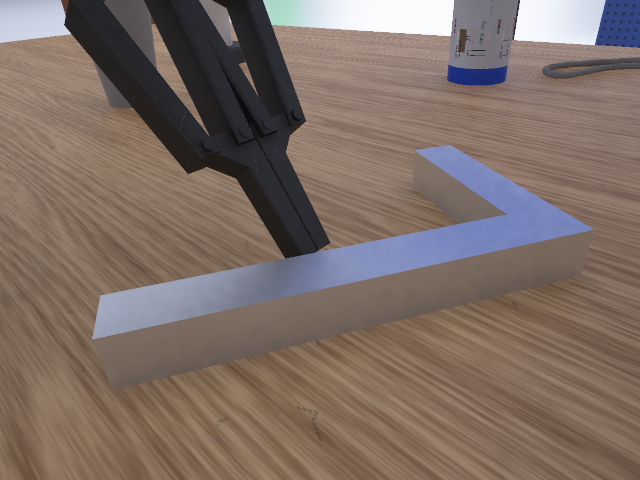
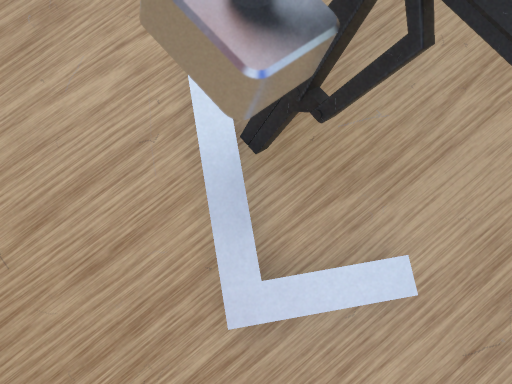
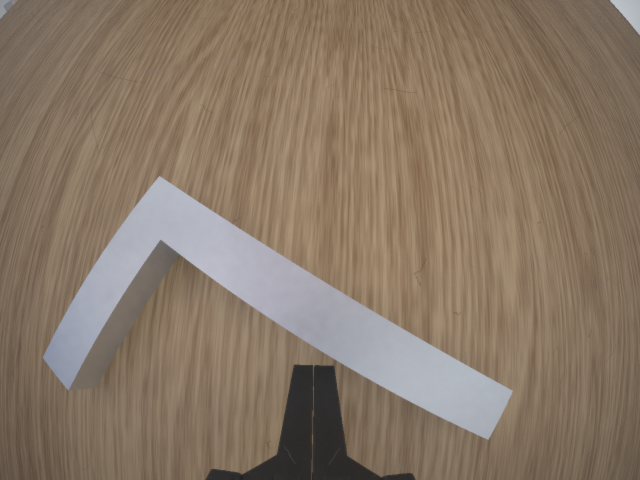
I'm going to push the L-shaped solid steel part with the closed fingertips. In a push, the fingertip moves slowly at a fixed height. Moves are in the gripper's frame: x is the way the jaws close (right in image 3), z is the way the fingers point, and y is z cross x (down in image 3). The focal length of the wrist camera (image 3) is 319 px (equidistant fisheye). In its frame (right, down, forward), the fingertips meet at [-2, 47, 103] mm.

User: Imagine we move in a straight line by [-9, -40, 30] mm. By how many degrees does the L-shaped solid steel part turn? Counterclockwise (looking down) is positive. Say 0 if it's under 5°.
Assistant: 27
